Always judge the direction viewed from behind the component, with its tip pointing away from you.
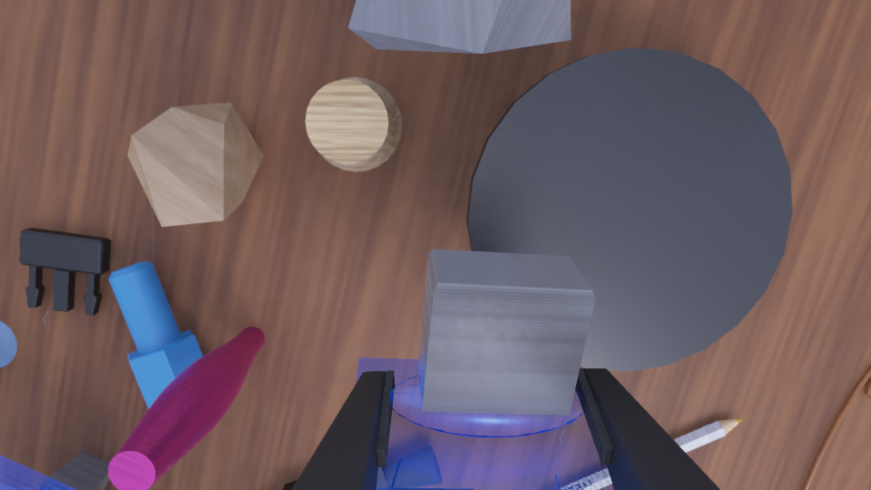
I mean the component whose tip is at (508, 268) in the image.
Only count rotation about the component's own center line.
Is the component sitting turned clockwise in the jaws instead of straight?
Yes

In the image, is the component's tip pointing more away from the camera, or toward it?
Toward

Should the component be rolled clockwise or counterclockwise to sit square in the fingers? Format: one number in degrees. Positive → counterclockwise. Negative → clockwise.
4
